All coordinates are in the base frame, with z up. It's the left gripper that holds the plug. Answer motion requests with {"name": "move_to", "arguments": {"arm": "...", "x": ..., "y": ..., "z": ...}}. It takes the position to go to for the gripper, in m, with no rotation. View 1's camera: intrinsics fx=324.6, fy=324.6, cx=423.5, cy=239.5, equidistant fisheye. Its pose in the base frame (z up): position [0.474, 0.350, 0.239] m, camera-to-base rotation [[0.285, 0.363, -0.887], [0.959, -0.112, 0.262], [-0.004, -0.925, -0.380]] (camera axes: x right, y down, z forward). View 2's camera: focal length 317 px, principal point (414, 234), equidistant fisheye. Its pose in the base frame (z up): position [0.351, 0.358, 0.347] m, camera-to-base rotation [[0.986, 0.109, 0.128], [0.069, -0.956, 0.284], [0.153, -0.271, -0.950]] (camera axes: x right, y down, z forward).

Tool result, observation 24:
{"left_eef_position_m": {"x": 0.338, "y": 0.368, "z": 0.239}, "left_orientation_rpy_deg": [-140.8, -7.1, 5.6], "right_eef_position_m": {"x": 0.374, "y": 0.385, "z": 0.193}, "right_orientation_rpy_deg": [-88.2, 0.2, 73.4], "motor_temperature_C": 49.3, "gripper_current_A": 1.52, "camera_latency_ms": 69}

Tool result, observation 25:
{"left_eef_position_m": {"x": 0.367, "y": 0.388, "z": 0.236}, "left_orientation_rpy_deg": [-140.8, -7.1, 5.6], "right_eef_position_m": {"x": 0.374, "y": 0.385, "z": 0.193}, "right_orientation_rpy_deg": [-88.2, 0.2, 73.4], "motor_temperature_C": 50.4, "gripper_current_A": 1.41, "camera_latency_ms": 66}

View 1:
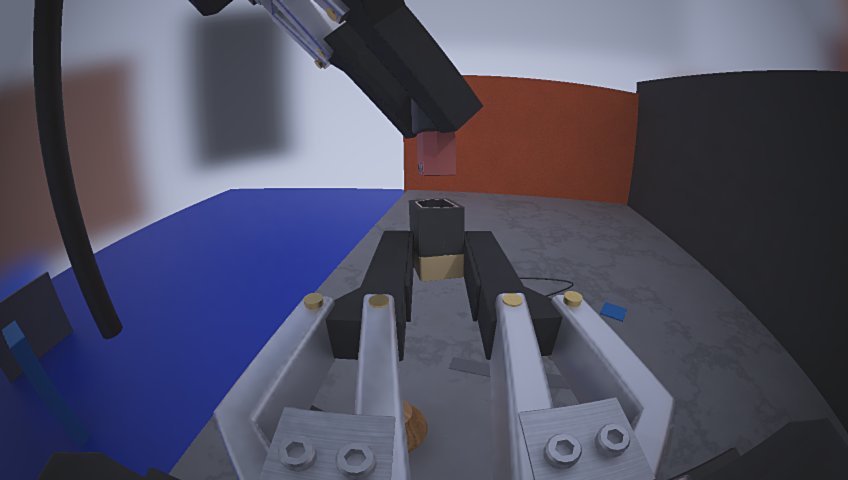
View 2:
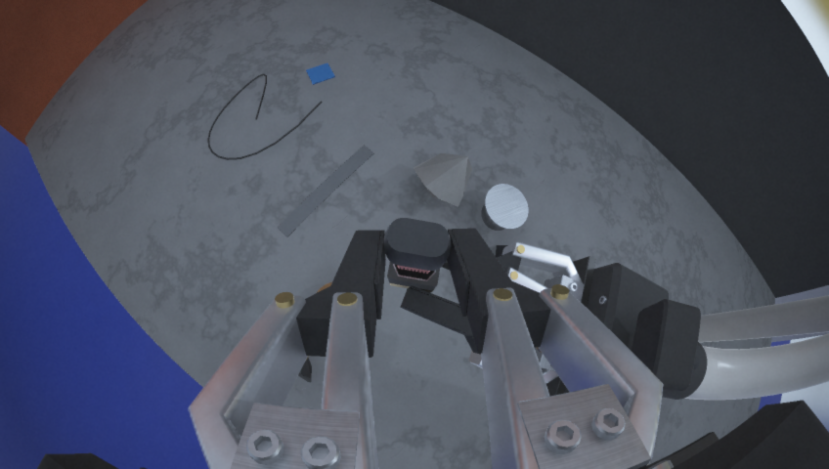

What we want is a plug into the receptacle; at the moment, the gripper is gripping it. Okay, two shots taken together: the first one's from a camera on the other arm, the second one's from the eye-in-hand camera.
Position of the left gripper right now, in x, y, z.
{"x": 0.367, "y": 0.388, "z": 0.236}

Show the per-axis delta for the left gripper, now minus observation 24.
{"x": 0.029, "y": 0.020, "z": -0.003}

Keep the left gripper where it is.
{"name": "move_to", "arguments": {"arm": "left", "x": 0.367, "y": 0.388, "z": 0.236}}
